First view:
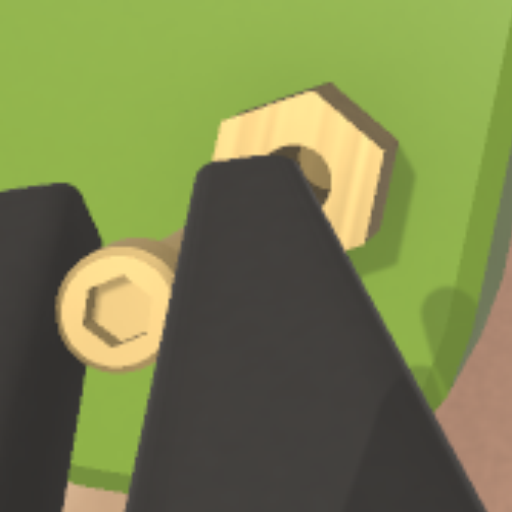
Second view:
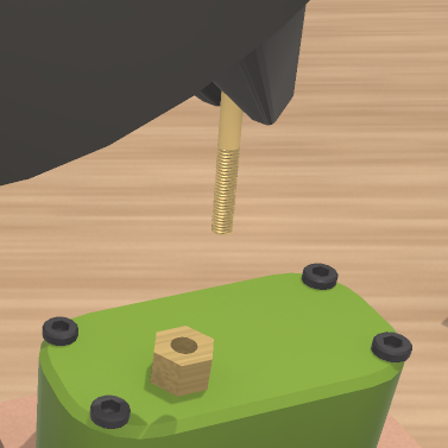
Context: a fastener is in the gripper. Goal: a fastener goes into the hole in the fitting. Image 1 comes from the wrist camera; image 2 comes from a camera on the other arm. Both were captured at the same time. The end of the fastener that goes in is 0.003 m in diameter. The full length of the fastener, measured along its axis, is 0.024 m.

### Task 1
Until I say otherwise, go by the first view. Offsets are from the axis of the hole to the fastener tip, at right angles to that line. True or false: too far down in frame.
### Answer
False
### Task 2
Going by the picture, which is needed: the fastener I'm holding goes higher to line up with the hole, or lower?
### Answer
lower
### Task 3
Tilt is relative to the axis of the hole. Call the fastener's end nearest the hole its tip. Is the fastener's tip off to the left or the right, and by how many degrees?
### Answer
The right, 4°
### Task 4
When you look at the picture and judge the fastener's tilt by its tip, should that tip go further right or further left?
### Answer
The tip should go further left.
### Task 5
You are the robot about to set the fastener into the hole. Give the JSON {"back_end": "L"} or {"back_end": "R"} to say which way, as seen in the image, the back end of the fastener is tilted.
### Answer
{"back_end": "L"}
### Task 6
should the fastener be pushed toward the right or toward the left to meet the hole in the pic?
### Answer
toward the left
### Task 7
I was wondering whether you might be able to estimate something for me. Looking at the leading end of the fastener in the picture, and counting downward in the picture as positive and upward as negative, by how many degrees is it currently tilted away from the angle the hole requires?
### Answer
-2°
